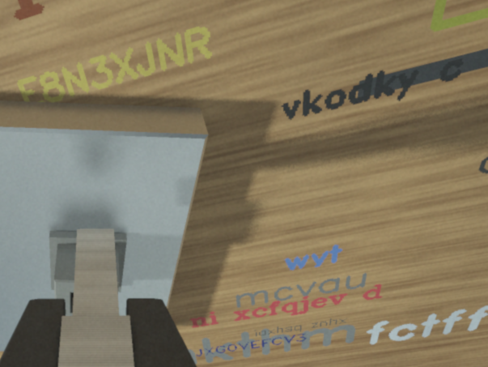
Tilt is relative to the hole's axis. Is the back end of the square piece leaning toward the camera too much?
Yes
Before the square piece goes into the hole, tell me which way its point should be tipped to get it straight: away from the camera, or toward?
Toward
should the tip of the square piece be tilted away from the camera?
no
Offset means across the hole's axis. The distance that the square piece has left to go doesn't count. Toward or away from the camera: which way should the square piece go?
Away from the camera
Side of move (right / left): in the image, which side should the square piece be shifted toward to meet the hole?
Left
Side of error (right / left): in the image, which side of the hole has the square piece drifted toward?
Right
